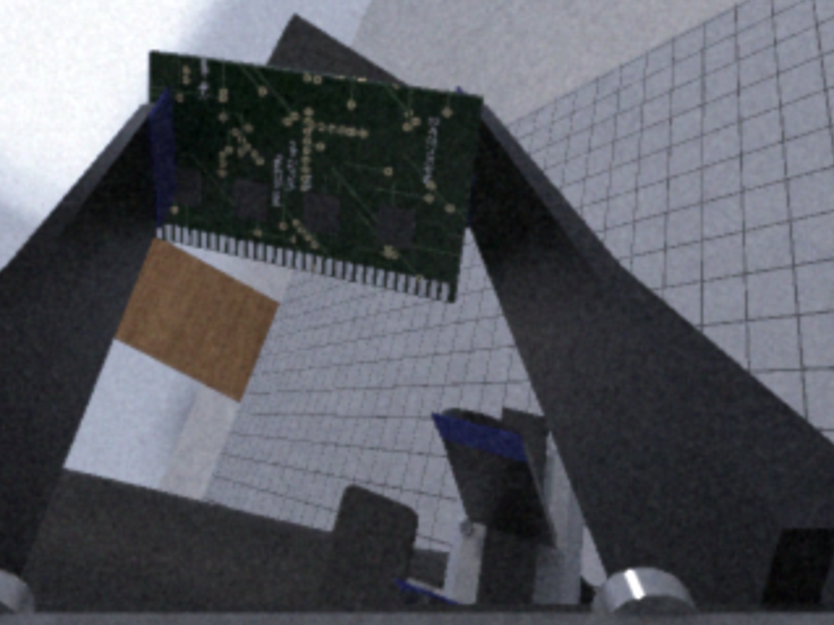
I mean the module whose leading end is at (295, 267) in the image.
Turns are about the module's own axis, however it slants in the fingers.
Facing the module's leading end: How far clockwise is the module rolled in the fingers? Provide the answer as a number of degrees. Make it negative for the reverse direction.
-16

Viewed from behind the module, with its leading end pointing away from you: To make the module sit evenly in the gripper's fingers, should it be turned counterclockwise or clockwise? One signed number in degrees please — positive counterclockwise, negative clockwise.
16

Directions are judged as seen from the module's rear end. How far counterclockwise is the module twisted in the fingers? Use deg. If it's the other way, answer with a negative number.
-16

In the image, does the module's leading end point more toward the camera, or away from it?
away

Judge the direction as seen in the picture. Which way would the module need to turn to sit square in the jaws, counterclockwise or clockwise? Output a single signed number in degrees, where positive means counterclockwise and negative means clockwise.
16
